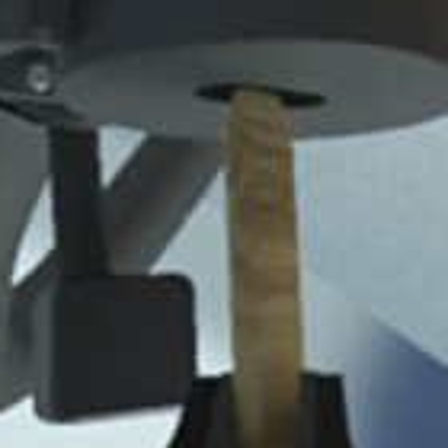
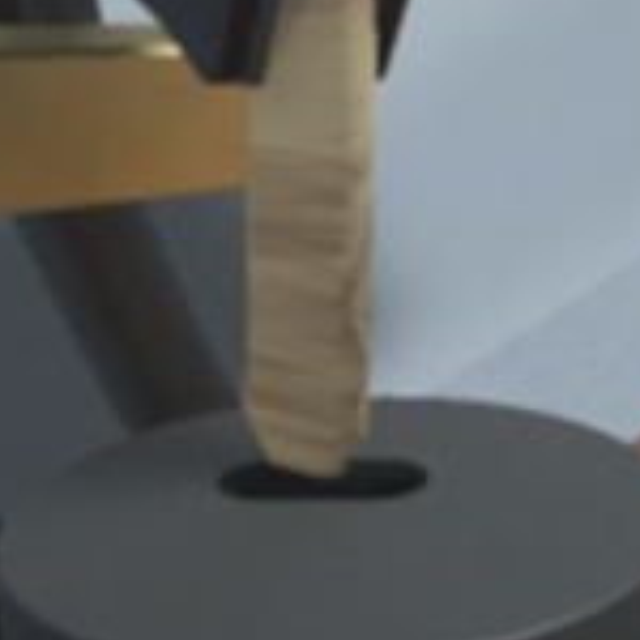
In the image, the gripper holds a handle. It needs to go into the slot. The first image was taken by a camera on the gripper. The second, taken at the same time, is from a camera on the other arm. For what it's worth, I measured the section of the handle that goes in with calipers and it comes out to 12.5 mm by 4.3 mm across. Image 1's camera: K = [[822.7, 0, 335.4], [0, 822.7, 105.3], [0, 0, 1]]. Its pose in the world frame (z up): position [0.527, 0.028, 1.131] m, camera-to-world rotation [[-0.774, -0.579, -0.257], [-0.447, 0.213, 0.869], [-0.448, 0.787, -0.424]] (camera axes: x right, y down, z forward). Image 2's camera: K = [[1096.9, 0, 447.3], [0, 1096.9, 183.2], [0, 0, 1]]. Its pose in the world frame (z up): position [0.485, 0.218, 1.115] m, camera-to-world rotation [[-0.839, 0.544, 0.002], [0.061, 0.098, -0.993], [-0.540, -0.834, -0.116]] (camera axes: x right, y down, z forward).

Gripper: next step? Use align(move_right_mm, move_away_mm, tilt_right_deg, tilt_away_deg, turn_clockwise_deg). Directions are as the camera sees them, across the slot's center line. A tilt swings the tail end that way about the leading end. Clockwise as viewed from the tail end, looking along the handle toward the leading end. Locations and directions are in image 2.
align(1.6, -2.8, -3, 1, -29)
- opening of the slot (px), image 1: (262, 97)
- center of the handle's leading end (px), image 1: (257, 94)
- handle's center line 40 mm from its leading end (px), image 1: (272, 427)
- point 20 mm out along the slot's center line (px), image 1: (262, 253)
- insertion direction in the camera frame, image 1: [-0.02, -0.97, 0.23]
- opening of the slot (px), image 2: (323, 478)
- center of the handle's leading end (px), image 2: (305, 464)
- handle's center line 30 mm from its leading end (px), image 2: (310, 125)
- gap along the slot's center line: 0.3 mm
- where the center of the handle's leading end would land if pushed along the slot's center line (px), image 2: (305, 468)
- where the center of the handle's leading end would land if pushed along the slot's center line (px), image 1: (257, 91)
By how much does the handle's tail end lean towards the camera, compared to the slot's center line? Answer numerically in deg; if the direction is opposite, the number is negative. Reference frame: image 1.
-2
